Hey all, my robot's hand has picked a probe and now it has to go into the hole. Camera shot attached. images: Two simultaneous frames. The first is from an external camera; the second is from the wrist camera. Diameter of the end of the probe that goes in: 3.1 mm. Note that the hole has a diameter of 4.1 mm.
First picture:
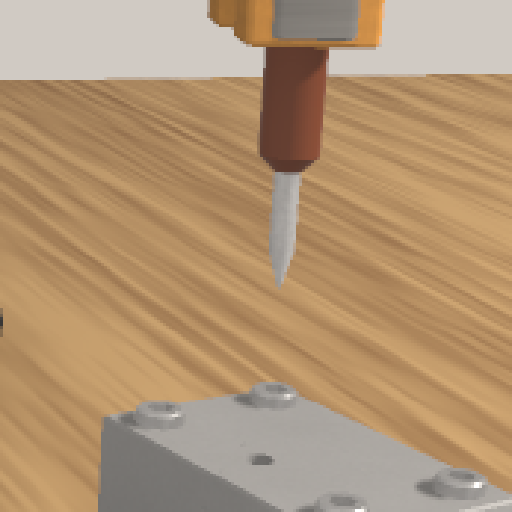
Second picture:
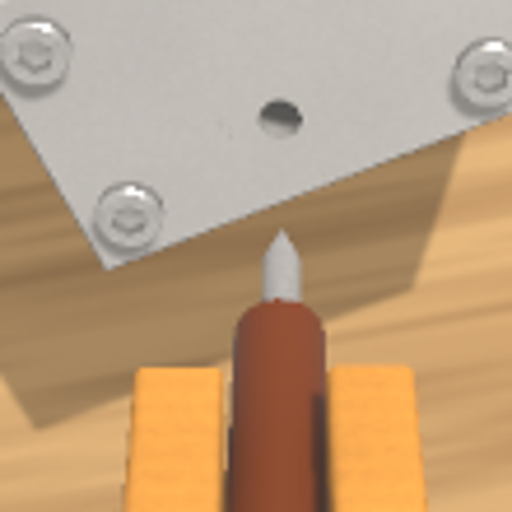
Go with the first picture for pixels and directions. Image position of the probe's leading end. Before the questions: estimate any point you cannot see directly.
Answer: (278,287)
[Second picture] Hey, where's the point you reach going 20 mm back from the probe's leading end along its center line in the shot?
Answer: (279,365)
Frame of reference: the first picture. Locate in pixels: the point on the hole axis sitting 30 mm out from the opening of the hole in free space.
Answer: (277,224)
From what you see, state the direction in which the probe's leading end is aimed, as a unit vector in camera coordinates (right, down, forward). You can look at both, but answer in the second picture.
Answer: [-0.04, -0.59, 0.81]
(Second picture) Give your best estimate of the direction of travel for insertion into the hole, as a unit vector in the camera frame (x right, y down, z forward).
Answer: [-0.06, -0.59, 0.81]
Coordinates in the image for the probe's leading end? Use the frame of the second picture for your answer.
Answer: (282,233)
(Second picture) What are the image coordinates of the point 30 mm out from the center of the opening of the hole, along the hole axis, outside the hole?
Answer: (282,290)
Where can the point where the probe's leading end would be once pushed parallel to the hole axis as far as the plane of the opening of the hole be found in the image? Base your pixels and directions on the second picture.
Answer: (280,112)
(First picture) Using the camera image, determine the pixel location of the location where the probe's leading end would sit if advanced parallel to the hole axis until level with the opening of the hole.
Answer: (264,459)
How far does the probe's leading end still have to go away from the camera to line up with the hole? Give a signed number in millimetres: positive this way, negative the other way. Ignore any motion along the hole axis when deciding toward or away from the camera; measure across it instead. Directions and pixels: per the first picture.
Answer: 0
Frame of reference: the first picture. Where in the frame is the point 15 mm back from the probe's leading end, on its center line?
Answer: (288,163)
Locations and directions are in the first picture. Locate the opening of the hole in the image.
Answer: (258,459)
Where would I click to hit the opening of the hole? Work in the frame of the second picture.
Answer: (279,119)
